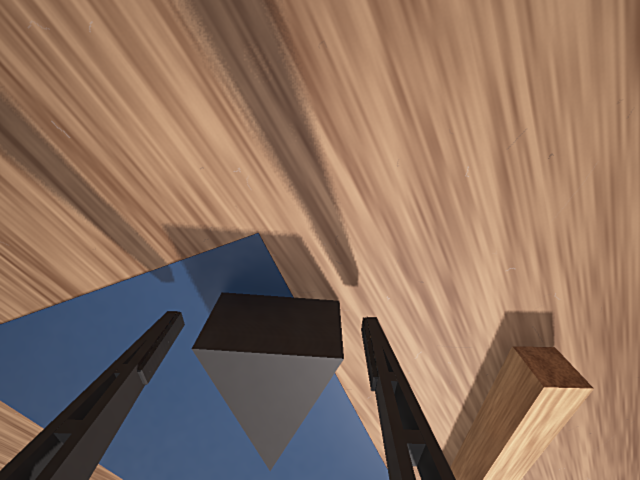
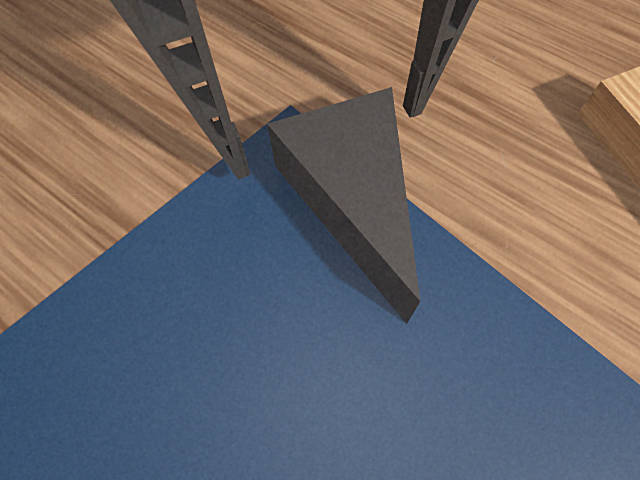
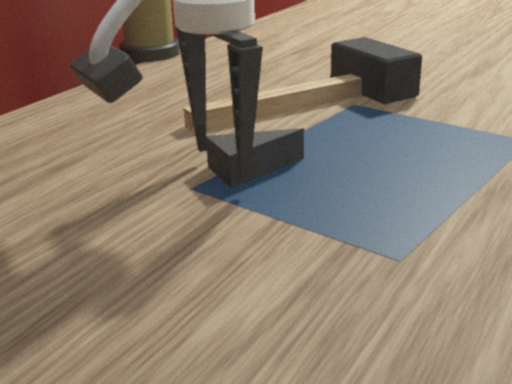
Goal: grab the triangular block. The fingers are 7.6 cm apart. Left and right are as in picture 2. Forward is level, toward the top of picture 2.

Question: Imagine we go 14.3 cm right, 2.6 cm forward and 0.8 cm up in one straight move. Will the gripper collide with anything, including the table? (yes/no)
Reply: yes
